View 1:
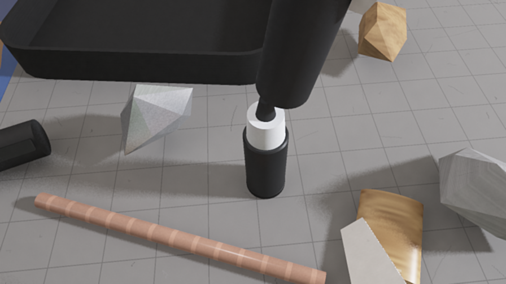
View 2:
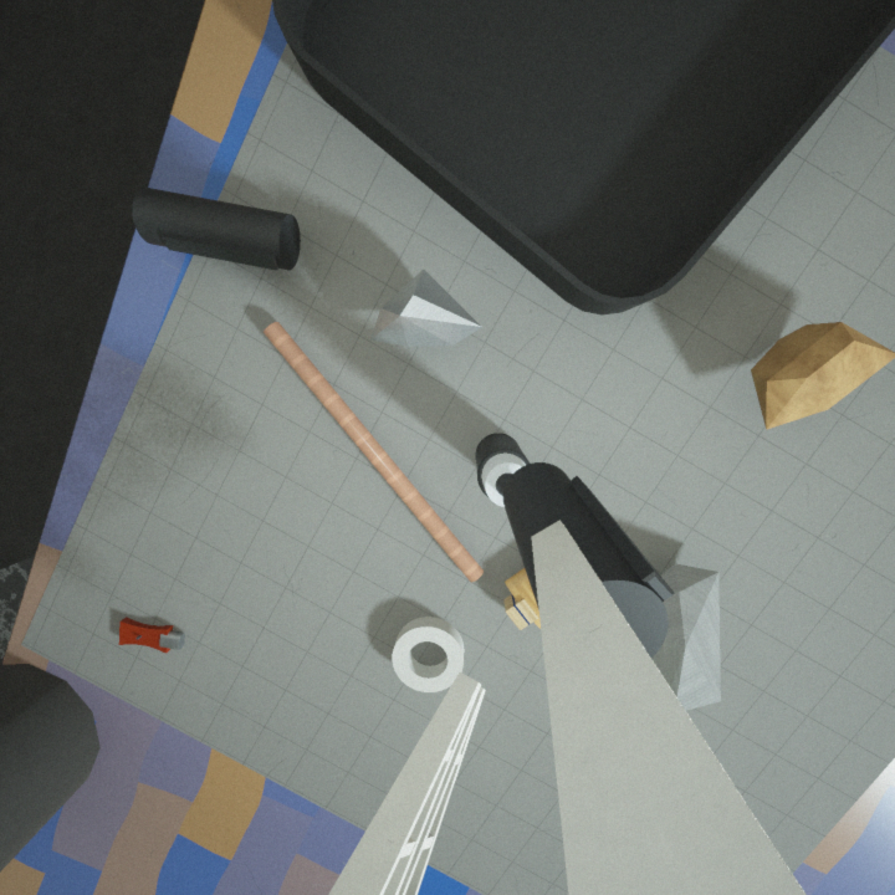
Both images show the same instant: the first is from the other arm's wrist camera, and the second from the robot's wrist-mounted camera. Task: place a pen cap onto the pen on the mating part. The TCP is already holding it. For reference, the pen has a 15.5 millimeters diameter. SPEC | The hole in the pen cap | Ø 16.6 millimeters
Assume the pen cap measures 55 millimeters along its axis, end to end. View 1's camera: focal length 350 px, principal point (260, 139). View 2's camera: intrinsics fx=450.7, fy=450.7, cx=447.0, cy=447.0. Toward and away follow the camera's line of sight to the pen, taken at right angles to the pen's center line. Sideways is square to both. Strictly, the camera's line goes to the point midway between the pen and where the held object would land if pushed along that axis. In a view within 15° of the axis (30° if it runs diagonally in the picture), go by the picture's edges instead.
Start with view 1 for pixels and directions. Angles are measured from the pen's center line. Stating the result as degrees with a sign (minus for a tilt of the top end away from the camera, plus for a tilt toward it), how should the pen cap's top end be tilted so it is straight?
-5°
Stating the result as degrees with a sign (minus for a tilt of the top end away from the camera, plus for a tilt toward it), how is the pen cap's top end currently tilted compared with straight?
+5°
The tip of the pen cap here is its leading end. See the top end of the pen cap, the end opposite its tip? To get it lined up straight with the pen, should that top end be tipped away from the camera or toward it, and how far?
Away from the camera, 5 degrees.
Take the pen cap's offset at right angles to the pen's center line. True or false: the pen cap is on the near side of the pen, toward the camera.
False
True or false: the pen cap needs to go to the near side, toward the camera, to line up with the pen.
True
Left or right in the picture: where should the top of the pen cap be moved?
Left
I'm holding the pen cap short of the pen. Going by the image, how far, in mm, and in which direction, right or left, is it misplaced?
6 mm, right
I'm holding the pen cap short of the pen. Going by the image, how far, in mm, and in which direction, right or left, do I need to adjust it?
6 mm, left
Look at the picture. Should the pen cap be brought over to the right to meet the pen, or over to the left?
left
